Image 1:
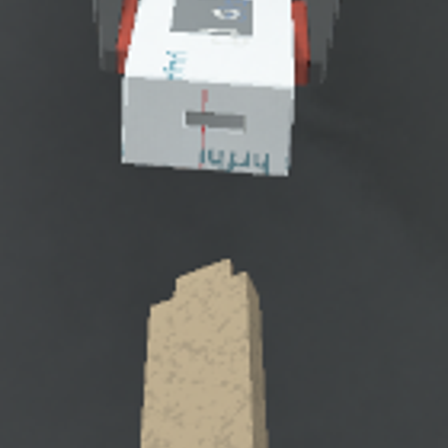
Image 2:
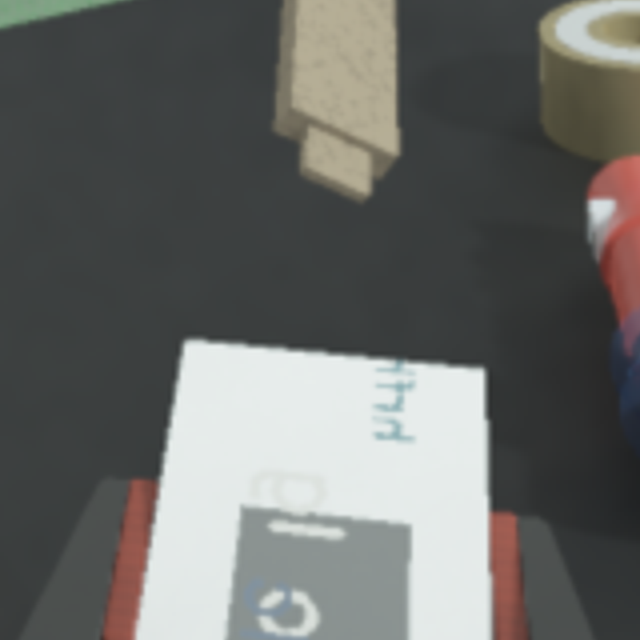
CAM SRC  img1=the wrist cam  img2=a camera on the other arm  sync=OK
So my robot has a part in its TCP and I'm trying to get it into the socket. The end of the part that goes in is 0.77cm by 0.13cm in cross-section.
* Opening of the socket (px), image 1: (213, 121)
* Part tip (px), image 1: (204, 272)
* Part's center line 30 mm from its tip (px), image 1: (203, 429)
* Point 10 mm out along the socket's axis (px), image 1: (211, 154)
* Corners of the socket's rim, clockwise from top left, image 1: (185, 112), (243, 117), (242, 131), (184, 126)
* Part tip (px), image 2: (334, 185)
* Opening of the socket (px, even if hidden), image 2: (318, 407)
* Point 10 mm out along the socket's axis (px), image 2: (325, 321)
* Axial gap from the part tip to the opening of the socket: 33 mm
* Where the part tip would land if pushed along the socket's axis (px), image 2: (314, 441)
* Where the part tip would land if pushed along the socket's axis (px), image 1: (214, 146)
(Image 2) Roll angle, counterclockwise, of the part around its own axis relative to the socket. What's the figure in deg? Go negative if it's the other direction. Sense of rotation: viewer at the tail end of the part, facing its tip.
27
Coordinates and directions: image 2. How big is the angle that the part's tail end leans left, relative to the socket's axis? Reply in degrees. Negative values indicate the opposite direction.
2
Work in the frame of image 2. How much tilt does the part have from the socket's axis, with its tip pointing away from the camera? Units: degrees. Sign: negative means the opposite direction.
0
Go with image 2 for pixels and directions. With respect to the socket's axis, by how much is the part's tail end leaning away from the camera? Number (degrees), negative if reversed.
0
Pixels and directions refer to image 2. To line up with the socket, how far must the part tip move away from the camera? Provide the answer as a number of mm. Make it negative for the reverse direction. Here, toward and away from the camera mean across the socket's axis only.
-4
